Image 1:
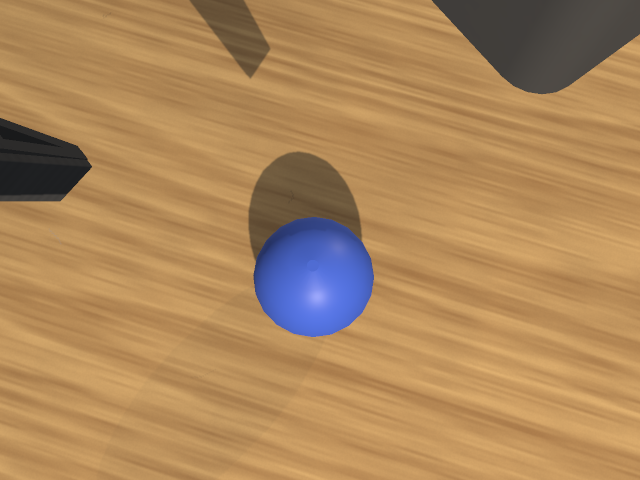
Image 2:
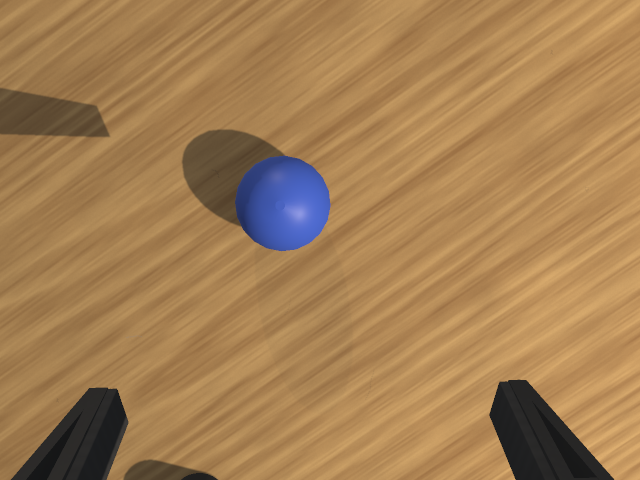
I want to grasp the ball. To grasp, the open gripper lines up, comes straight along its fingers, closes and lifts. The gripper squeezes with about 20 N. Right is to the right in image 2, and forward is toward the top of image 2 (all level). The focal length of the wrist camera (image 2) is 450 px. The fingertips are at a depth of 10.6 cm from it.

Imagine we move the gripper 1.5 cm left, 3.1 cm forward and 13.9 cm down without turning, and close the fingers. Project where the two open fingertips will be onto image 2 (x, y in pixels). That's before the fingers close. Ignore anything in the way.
(199, 226) and (363, 224)

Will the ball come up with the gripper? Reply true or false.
true

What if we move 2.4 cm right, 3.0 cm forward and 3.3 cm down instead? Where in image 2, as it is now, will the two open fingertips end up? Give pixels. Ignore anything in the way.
(244, 257) and (530, 254)

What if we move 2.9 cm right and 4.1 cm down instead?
(265, 343) and (528, 339)

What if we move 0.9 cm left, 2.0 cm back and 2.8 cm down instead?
(136, 425) and (424, 419)
